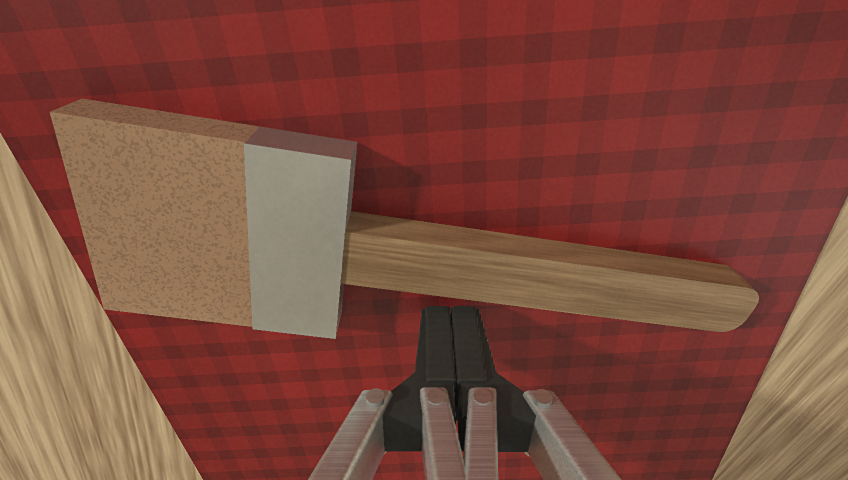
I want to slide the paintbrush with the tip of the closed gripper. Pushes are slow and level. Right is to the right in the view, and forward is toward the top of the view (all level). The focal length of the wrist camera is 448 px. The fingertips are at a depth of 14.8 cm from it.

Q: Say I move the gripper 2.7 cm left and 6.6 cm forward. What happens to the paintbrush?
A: It slides, and turns counterclockwise by about 40° (seen from above).

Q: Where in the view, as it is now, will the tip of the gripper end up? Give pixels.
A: (349, 128)

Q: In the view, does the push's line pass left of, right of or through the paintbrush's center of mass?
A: Right of it

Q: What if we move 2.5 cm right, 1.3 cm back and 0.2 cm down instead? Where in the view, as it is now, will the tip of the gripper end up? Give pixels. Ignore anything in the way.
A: (521, 348)

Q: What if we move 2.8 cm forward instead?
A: (452, 255)

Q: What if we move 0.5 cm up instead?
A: (450, 337)
